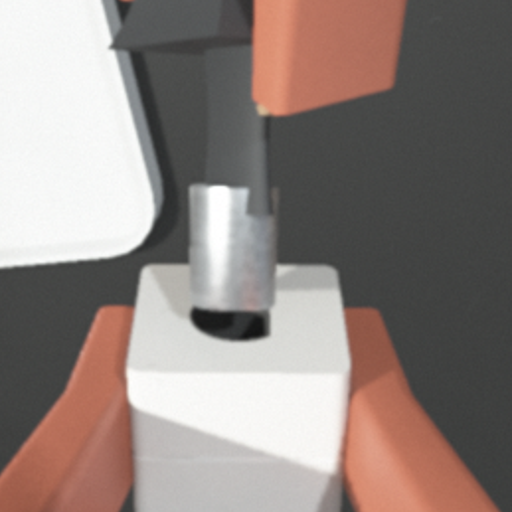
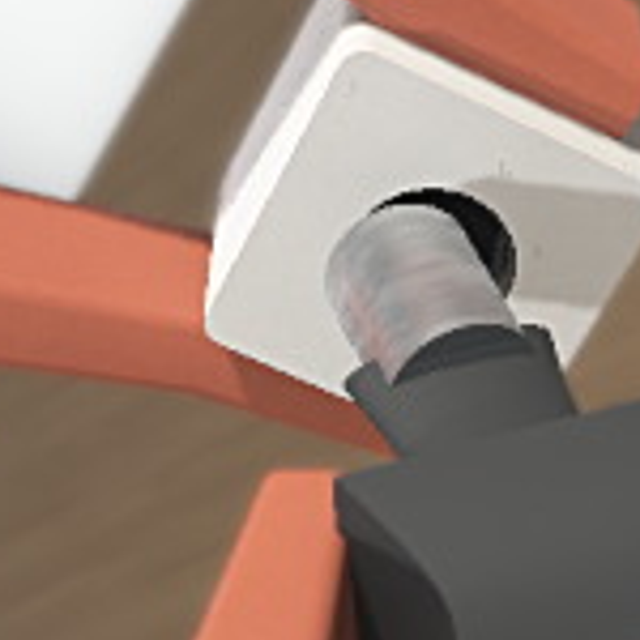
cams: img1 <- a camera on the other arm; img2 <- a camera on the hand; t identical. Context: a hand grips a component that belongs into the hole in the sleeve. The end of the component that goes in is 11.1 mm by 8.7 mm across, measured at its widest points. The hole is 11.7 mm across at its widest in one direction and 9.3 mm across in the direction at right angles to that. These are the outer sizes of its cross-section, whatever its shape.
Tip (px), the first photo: (234, 303)
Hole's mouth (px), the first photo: (239, 315)
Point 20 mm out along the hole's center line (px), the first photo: (240, 171)
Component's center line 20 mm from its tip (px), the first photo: (237, 140)
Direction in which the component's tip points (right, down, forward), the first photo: [-0.02, 0.99, 0.15]
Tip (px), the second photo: (394, 262)
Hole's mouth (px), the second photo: (431, 265)
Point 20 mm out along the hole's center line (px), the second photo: (436, 401)
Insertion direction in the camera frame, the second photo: [-0.06, -0.52, 0.85]
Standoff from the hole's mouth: 4 mm
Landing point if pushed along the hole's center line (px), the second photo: (393, 239)
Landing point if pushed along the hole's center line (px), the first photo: (234, 329)

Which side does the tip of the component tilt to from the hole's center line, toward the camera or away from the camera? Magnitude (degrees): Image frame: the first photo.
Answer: 22 degrees toward

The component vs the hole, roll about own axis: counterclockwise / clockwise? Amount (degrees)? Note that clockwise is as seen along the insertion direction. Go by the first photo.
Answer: 30 degrees counterclockwise

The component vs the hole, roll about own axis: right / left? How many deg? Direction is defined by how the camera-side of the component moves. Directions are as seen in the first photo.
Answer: 30 degrees right

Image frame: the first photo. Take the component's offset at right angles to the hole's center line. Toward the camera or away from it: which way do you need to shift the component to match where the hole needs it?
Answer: Away

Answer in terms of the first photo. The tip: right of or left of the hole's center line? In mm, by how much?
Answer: 1 mm left
